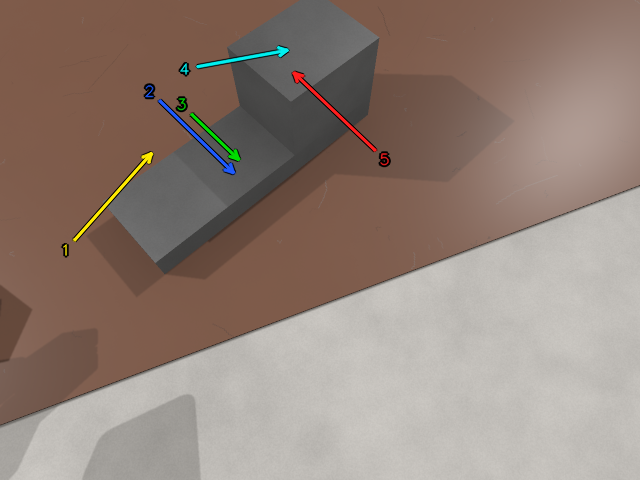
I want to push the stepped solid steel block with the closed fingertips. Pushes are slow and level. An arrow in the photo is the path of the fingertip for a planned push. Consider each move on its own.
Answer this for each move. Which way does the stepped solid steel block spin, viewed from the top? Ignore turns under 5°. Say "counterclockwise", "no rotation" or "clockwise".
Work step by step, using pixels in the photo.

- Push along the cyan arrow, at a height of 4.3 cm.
Center of mass: (275, 114)
Path: (197, 66) to (287, 50)
Looking along the push, its line passes 2.6 cm left of the center of mass.
Pushing on the left turns it clockwise.
Answer: clockwise

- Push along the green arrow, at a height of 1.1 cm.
Center of mass: (275, 114)
Path: (191, 114) to (238, 159)
Looking along the push, its line passes 3.1 cm right of the center of mass.
Pushing on the right turns it counterclockwise.
Answer: counterclockwise
